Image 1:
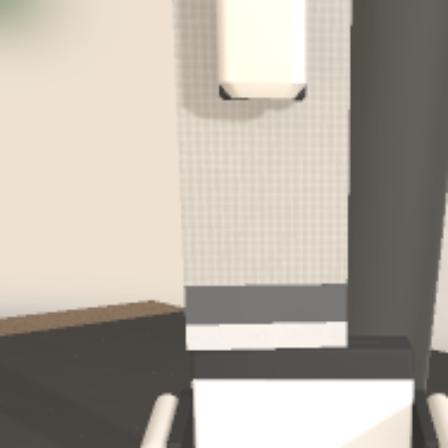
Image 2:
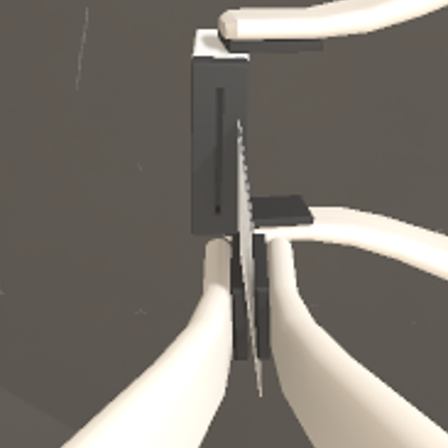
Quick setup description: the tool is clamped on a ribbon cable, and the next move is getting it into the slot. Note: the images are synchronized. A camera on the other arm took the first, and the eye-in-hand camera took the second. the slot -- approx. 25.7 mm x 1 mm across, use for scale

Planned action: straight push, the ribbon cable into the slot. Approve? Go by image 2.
Not yet. Twist the ribbon cable 8° clockwise, as seen from its rear end. Move the ribbon cable 5.4 mm to the left and 5.7 mm toward the viewer. Then slide it straight in.
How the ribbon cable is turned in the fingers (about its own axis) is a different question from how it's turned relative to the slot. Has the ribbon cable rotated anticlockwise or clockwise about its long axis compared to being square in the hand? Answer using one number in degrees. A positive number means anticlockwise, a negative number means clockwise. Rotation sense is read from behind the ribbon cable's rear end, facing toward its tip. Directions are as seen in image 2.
5
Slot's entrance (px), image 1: (303, 342)
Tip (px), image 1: (267, 348)
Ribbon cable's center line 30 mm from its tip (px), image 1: (264, 148)
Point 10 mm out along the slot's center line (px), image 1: (303, 280)
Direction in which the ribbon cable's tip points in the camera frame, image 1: [-0.01, 0.95, 0.31]
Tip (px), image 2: (246, 181)
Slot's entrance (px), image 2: (218, 153)
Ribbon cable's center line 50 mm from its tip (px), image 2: (250, 304)
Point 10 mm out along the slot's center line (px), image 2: (217, 172)
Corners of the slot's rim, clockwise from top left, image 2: (217, 90), (222, 90), (220, 213), (215, 213)
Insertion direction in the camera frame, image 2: [-0.05, -0.47, 0.88]
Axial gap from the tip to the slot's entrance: 0.2 mm
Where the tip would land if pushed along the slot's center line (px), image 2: (246, 181)
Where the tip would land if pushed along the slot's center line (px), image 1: (267, 349)
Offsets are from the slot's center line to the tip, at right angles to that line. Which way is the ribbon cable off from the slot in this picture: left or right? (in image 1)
left
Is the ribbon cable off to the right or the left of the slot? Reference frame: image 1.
It's off to the left.
